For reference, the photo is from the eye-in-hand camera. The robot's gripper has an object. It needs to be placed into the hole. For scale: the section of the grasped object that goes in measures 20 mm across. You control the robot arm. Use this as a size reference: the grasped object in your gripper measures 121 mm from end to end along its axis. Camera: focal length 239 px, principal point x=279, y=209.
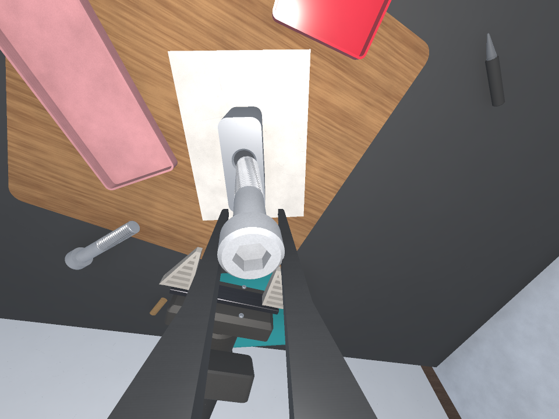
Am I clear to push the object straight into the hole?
Not yet. Tilt the object's rear end 4° left, pivoting on its tip. Shift the object 4 mm left and 5 mm farther from the camera. Then guide it straight in.

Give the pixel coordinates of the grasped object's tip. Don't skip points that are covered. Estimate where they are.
x=247, y=166

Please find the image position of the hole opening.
x=244, y=161

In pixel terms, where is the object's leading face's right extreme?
x=257, y=168

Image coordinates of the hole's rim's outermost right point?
x=254, y=163

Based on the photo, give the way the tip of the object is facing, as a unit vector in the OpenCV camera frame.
[-0.13, -0.50, 0.86]

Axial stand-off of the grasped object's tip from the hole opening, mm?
Unclear at this size: probably 11 to 37 mm. A closer look would help.

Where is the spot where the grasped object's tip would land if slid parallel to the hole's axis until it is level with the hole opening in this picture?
x=249, y=157
